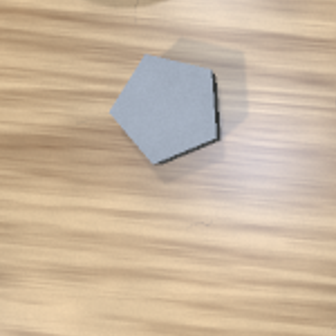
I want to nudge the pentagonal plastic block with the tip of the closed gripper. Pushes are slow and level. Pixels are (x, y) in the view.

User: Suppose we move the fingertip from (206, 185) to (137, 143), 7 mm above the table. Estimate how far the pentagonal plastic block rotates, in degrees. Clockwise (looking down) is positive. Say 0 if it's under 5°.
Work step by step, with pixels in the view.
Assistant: In the view, it goes mostly left.
The center of mass is at (171, 109).
The push's line passes below the center of mass.
Pushing left, below the center of mass, turns it clockwise.
Answer: 36
